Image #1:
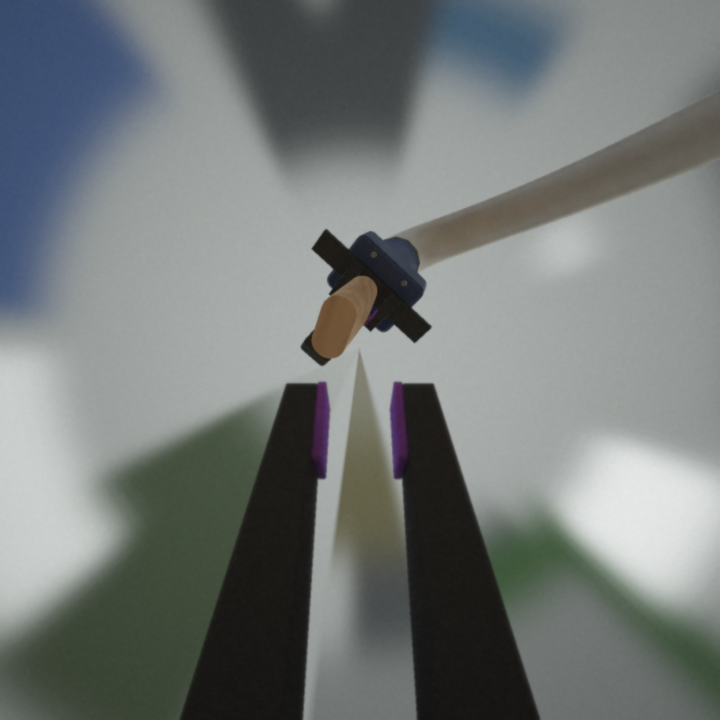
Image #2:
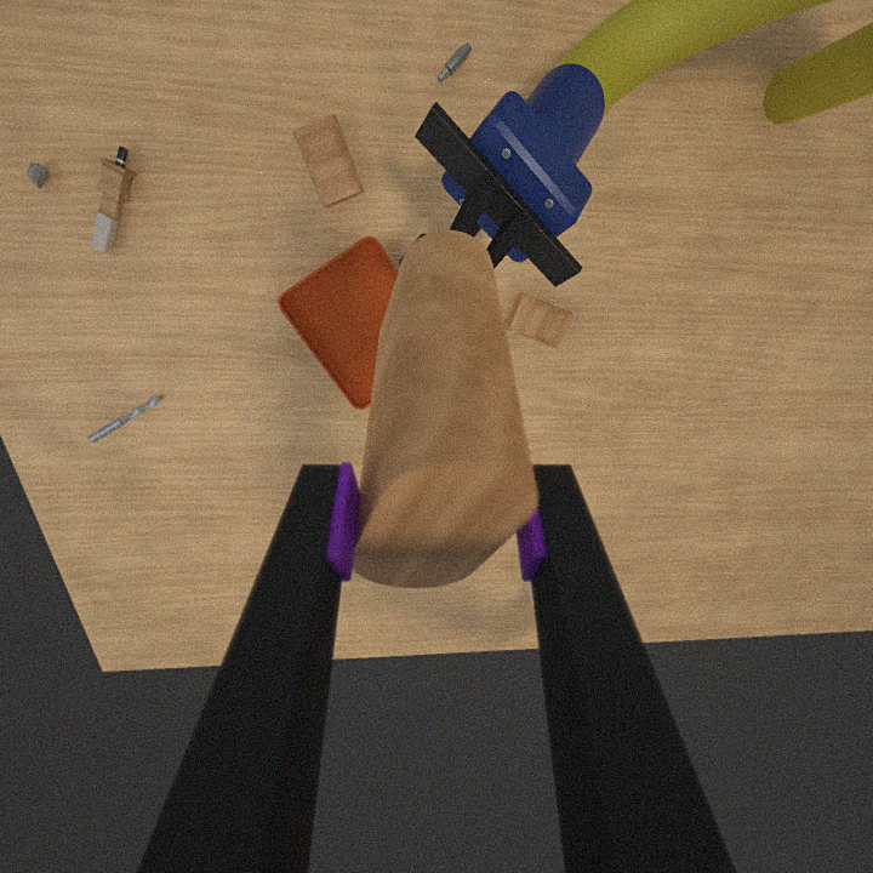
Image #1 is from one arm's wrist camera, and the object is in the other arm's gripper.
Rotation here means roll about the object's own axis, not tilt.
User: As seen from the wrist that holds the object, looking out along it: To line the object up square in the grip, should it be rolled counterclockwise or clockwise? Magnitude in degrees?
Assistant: 19.9° counterclockwise
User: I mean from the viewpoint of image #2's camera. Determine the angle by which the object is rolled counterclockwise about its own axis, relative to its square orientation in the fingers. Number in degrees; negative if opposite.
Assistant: -19.9
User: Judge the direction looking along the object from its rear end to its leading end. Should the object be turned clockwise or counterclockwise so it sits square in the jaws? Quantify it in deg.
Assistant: 19.9° counterclockwise
